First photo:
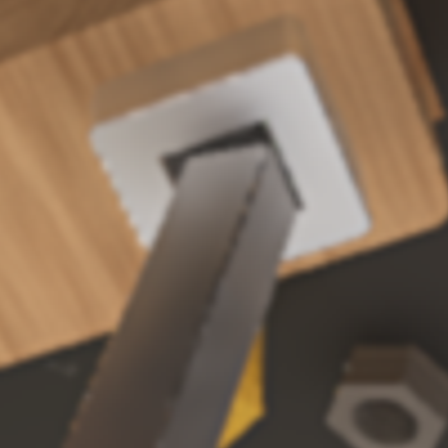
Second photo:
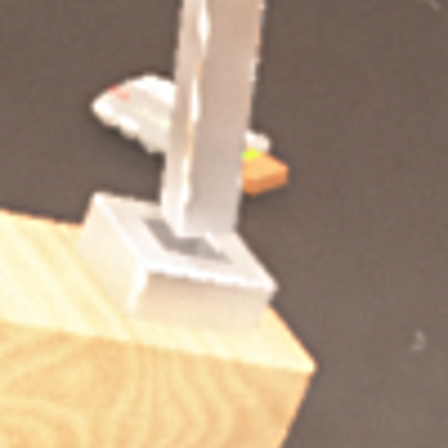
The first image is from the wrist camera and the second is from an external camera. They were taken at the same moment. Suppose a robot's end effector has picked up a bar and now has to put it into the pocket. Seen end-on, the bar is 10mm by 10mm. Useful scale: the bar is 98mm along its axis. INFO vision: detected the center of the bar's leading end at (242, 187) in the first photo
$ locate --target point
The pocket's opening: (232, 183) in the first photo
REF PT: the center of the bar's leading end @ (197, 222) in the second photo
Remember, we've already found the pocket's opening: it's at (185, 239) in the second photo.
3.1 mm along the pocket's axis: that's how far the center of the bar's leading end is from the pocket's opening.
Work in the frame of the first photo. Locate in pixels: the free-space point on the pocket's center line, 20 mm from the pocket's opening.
(237, 288)
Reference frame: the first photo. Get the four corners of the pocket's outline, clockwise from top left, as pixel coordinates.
(163, 159), (264, 123), (300, 206), (202, 240)
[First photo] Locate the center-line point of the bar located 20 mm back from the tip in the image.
(197, 304)
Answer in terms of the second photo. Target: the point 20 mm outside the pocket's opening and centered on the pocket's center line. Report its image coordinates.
(229, 131)
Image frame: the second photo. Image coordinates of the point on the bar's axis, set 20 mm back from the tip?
(210, 110)
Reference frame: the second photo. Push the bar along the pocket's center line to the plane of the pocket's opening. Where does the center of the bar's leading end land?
(190, 238)
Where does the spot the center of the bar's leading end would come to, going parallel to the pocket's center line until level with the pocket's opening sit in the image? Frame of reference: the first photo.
(241, 172)
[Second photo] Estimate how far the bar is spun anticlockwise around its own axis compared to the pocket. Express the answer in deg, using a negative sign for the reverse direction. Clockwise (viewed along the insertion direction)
-2
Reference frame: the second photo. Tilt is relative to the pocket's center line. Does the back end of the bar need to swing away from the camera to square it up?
Yes
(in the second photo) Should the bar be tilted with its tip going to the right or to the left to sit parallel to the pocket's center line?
left
